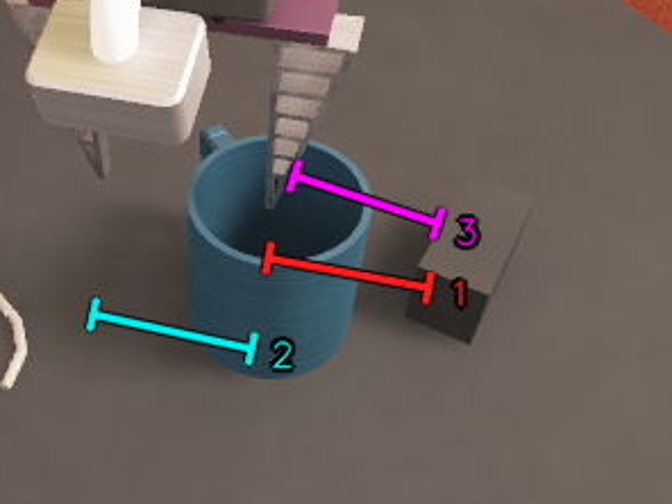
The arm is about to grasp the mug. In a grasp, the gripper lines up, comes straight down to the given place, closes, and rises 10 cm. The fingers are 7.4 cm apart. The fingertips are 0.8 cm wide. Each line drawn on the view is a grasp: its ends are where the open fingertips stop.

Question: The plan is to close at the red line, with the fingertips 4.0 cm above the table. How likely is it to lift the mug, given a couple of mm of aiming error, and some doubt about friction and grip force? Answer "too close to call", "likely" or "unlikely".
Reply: likely
